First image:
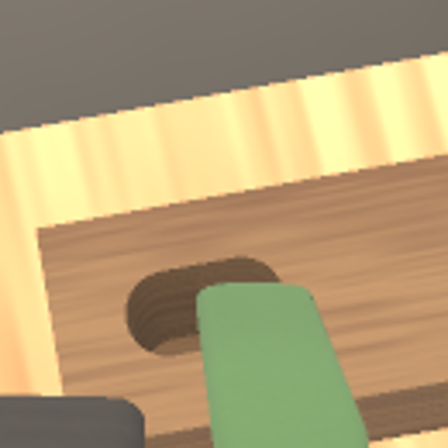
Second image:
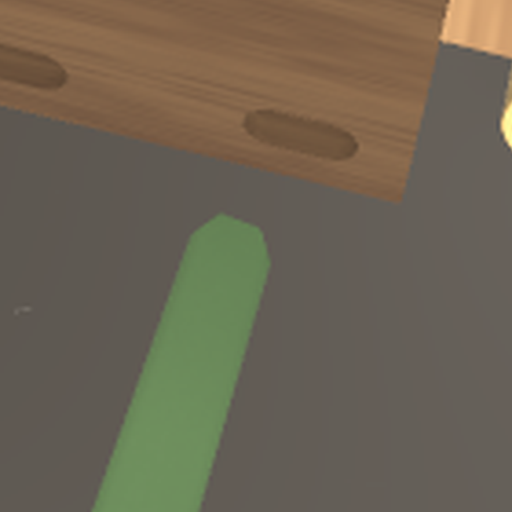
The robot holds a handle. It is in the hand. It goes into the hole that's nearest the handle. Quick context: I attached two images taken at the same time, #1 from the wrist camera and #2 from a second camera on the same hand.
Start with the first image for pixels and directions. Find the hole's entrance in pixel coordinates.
[205, 306]
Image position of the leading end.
[252, 293]
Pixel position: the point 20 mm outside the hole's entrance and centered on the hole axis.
[200, 259]
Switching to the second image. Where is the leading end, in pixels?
[238, 226]
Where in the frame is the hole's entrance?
[300, 135]
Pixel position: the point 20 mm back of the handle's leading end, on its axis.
[194, 363]
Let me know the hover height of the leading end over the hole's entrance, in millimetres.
13.6
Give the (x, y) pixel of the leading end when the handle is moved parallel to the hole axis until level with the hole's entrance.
[271, 117]
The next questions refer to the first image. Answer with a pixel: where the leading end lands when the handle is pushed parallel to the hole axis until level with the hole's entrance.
[251, 323]
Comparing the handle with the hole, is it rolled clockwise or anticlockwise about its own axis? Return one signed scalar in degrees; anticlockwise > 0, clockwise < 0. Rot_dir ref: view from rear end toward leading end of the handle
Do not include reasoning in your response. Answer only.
-10
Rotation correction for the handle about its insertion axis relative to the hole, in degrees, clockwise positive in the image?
-10
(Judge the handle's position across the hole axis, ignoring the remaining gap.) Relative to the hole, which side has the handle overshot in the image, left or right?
Right
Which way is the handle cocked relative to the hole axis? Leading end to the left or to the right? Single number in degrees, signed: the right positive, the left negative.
-2
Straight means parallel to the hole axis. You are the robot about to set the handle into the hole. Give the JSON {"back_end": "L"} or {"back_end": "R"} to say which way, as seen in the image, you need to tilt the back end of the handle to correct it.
{"back_end": "L"}
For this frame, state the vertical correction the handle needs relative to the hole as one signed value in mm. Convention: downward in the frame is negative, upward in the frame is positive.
+1.4 mm
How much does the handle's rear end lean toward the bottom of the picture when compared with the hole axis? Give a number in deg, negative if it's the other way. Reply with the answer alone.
21
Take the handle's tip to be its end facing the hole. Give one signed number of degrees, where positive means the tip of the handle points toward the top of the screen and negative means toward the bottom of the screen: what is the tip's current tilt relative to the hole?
21
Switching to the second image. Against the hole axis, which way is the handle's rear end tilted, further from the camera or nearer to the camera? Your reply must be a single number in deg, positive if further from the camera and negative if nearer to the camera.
-21
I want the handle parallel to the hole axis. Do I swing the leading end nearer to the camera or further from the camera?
nearer
